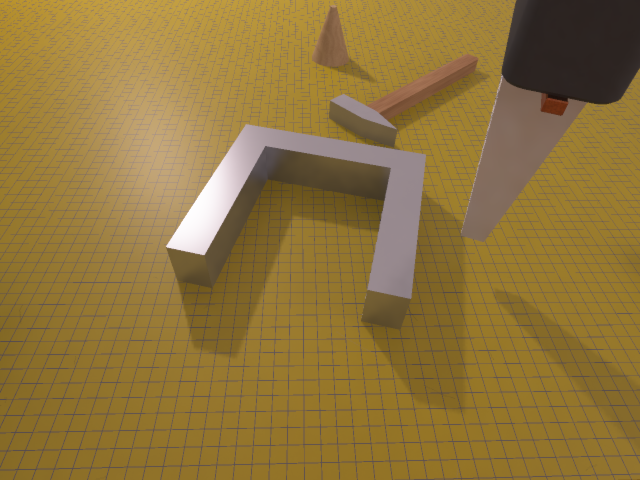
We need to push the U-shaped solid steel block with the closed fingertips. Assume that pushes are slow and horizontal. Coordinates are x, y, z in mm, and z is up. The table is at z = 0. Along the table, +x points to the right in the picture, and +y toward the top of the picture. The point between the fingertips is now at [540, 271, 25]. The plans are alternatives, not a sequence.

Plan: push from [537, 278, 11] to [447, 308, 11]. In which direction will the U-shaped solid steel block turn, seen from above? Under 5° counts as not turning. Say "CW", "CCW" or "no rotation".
no rotation

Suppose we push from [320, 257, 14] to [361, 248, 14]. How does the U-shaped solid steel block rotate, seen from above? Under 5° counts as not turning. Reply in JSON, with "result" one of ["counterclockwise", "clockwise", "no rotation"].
{"result": "counterclockwise"}

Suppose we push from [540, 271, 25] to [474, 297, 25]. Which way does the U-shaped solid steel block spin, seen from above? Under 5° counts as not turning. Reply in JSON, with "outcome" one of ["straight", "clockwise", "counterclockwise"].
{"outcome": "straight"}

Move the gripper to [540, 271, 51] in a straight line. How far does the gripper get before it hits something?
All the way

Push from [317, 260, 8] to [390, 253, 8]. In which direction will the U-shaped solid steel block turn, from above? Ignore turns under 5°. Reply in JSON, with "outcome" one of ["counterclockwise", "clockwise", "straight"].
{"outcome": "counterclockwise"}

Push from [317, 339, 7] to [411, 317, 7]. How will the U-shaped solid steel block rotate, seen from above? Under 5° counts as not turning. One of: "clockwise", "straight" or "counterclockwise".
straight
